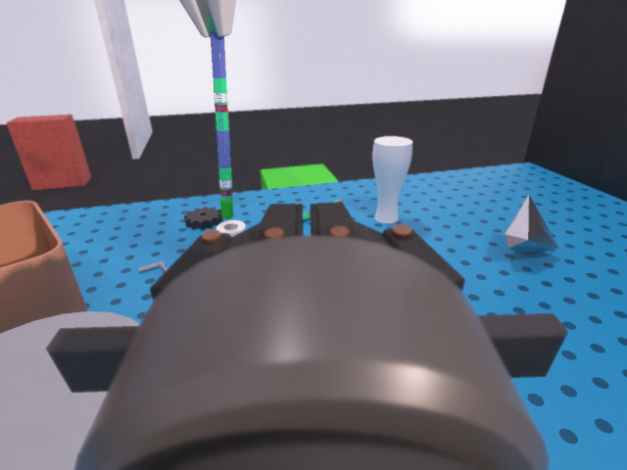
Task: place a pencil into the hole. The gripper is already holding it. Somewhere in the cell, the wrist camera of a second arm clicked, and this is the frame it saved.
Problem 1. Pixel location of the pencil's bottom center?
(227, 217)
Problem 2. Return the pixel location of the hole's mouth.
(230, 226)
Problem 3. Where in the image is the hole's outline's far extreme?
(230, 223)
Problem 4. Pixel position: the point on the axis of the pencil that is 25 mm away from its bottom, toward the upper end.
(225, 184)
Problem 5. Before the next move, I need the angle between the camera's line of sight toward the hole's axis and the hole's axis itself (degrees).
64
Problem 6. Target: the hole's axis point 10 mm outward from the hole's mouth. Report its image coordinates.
(229, 214)
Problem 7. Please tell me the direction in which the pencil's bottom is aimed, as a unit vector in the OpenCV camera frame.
[-0.05, 0.89, 0.45]
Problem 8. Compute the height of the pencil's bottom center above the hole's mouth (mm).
8.1
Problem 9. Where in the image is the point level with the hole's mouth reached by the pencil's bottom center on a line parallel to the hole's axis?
(228, 227)
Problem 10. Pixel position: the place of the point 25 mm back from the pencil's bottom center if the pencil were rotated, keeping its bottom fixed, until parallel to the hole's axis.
(223, 184)
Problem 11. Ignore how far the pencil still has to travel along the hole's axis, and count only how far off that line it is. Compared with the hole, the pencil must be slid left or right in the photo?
Right
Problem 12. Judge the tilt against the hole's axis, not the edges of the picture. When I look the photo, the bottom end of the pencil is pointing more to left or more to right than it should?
left
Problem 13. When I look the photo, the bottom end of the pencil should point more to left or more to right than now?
right
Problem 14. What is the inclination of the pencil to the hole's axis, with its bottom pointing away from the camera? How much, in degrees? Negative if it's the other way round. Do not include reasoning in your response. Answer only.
-1
